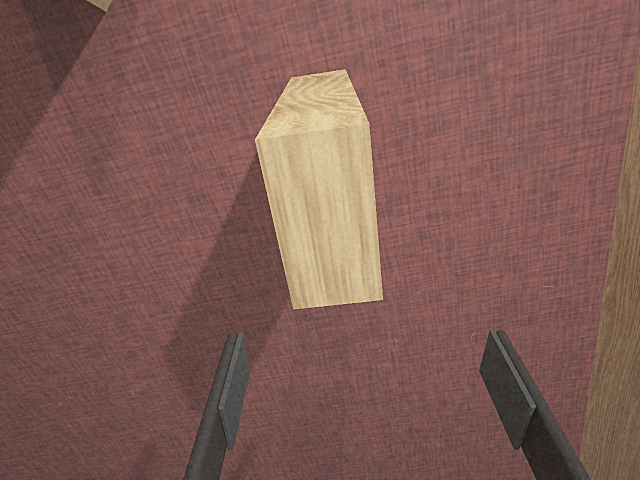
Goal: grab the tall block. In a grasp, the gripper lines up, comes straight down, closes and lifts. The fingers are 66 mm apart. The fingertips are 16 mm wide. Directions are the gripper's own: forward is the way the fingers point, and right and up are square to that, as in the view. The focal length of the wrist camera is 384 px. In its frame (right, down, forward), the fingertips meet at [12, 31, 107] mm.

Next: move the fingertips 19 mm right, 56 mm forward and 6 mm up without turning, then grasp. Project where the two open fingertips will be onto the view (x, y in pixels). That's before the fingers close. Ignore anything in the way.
[317, 235] and [484, 233]

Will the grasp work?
No
